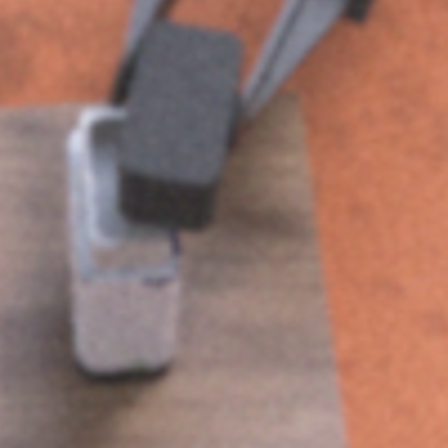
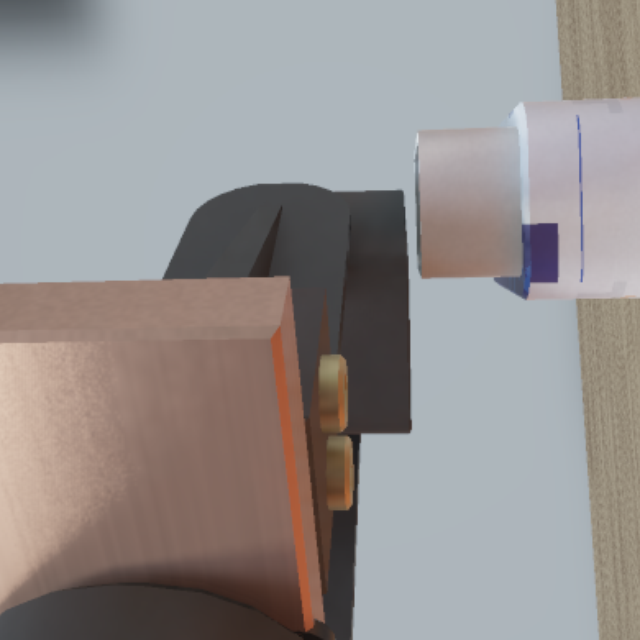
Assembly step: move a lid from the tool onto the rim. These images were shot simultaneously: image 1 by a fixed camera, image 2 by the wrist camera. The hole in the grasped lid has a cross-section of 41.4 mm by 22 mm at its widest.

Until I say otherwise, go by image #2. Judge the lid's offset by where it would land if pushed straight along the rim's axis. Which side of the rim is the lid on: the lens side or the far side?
the lens side
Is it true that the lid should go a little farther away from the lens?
Yes
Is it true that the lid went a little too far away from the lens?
No
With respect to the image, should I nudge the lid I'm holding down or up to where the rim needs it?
up
